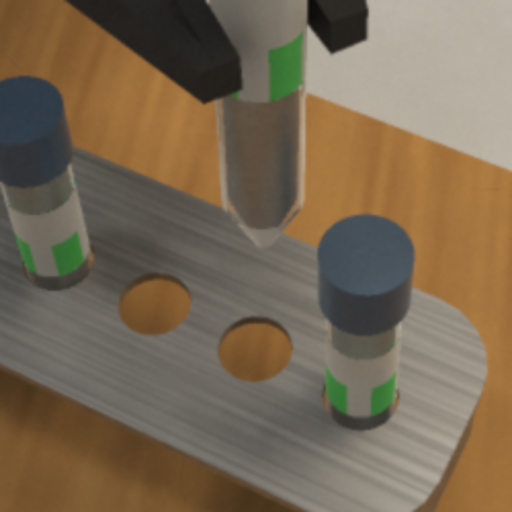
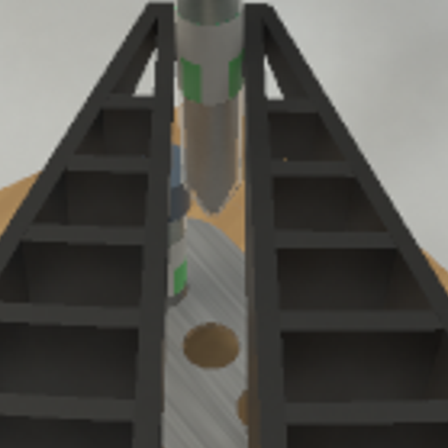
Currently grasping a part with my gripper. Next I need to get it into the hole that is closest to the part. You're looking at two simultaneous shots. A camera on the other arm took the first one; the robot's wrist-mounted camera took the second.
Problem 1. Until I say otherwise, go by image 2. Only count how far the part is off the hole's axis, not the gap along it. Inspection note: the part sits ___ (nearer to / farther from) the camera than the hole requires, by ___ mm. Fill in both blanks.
Farther from, 4.1 mm

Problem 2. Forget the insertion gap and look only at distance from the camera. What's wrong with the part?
Too far from the camera.

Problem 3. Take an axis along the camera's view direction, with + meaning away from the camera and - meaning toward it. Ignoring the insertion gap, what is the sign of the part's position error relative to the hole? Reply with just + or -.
+

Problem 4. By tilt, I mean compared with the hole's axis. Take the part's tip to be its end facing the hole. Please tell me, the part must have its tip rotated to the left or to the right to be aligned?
To the left.

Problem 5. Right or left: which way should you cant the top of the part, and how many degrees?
Right, 2 degrees

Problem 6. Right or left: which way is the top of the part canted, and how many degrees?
Left, 2 degrees
